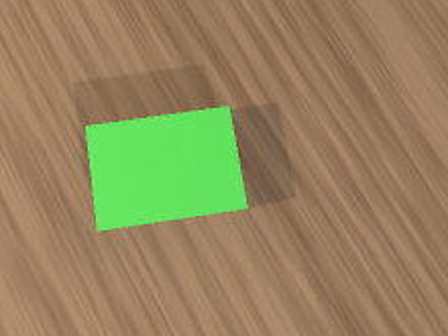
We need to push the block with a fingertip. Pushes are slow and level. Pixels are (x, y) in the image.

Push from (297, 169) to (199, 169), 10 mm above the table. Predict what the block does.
It slides along with almost no turn.
